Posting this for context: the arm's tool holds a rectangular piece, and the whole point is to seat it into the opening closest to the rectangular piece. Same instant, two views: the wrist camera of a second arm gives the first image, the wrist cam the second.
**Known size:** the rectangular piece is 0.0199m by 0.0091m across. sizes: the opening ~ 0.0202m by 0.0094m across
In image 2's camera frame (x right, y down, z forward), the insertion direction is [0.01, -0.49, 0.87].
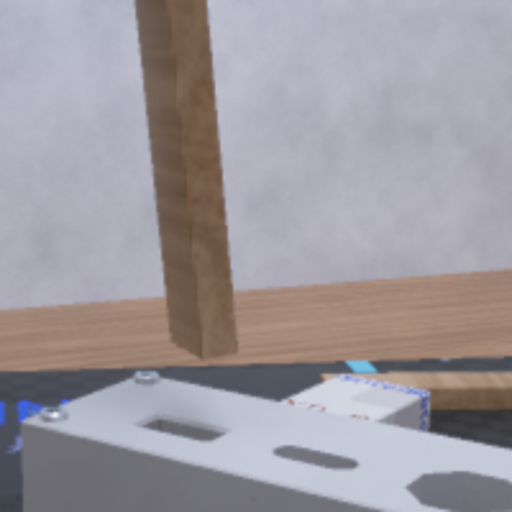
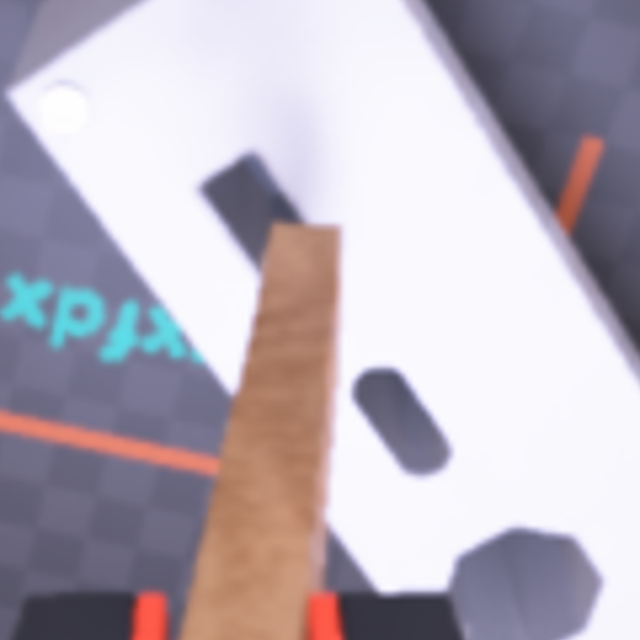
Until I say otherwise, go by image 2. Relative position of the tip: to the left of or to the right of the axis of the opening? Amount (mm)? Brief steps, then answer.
Tip at (307, 297), opening at (266, 229)
Gap along the axis ≈ 19.3 mm
Pushed straight in, it lands at (301, 238)
Its miss has a component of 33.9 px to the right
Scale that way ≈ 7.42 px/mm
Offset = 33.9 / 7.42 = 4.6 mm
Answer: right, 4.6 mm
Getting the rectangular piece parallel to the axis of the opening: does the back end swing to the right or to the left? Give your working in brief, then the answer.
Tip at (307, 297)
50 mm back along its center line: (278, 491)
If it were straight, that would be at (329, 509)
The difference has a component of 49.0 px to the left
At about 10.21 px/mm, that's 49.0 / 10.21 = 4.8 mm
Its back end leans asin(4.8 / 50) = 6° that way, so its tip points to the right
Answer: right
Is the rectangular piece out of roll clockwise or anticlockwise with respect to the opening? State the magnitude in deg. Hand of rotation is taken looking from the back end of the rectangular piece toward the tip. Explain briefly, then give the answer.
Across its tip, its midline runs from (274, 296) to (340, 298)
Matched to the opening, that would run from (279, 313) to (335, 281)
So it's rolled about 33° clockwise
Answer: clockwise, 33°
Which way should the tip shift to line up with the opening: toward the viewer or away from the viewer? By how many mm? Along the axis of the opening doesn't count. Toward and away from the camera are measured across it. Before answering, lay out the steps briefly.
Image 2: tip at (307, 297), opening at (266, 229)
Image 1: tip at (203, 348), opening at (182, 427)
Let g be the gap along the axis, d the offset away from image 2's camera, and s the offset to the right in image 2
s ≈ 4.6 mm
In image 2 it looks 8.7 mm out along the axis: 0.38 g + 0.93 d - 0.03 s = 8.7
In image 1 it looks 18.5 mm out along the axis: 0.95 g - 0.29 d + 0.15 s = 18.5
Solving: g = 19.2 mm, d = 1.6 mm
Answer: toward, 1.6 mm
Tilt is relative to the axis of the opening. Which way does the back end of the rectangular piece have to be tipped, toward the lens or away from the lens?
Away from the lens
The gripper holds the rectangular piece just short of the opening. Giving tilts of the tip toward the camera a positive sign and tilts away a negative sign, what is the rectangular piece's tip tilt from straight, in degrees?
-3°
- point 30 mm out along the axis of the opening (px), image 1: (183, 303)
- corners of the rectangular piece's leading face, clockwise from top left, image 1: (172, 342), (203, 336), (236, 353), (203, 360)
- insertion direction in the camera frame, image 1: [-0.02, 0.95, 0.31]
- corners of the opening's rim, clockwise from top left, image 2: (195, 189), (254, 151), (335, 269), (277, 303)
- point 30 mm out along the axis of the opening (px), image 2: (271, 325)
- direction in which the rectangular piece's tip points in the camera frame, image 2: [0.11, -0.45, 0.89]
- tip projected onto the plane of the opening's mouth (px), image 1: (202, 426)
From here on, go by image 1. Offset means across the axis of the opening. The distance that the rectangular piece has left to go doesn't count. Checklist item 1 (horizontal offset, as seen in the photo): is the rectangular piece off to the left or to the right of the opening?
Right
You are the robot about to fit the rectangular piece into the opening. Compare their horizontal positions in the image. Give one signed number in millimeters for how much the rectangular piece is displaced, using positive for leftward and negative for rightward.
-4.8 mm
